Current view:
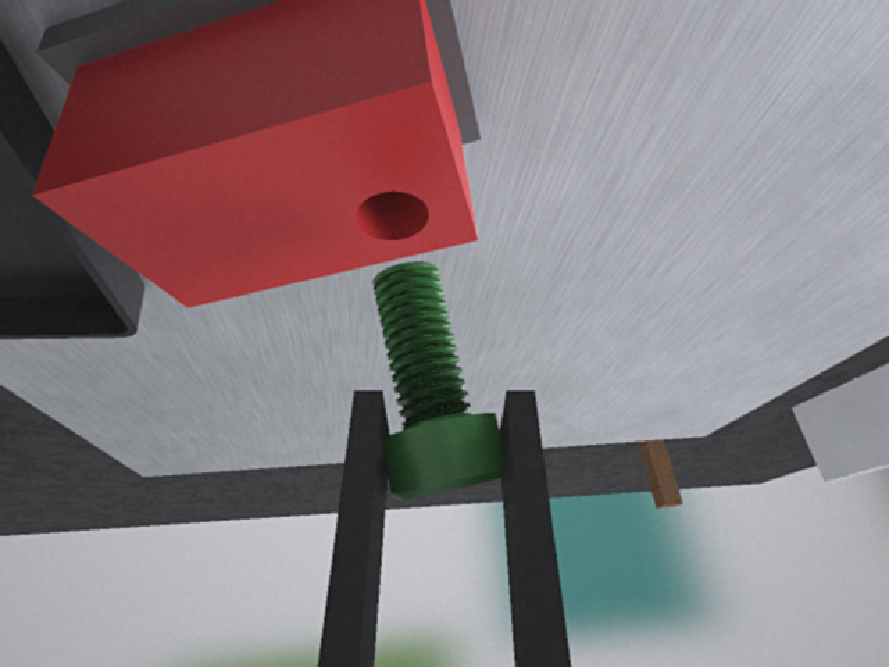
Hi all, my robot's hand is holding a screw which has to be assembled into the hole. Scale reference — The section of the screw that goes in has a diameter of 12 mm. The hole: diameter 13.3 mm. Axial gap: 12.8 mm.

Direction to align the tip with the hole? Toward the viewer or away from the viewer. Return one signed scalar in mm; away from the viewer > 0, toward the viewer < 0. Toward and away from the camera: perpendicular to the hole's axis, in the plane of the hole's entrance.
-0.1

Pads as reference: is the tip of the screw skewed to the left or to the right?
Left

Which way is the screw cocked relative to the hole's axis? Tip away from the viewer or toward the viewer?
Toward

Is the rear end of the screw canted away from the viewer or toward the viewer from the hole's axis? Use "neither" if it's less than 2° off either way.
Away

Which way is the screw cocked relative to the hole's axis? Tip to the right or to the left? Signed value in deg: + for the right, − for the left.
-7.0

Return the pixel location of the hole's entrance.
(392, 217)

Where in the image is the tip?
(405, 275)

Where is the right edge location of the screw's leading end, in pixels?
(438, 268)

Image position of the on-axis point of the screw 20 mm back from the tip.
(430, 388)

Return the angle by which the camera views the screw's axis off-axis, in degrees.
68.7

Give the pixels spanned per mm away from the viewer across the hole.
3.7

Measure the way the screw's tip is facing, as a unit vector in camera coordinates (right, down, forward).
[-0.22, -0.94, 0.24]

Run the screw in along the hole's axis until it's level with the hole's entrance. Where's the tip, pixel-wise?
(400, 217)

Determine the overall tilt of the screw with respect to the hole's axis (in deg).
14.9
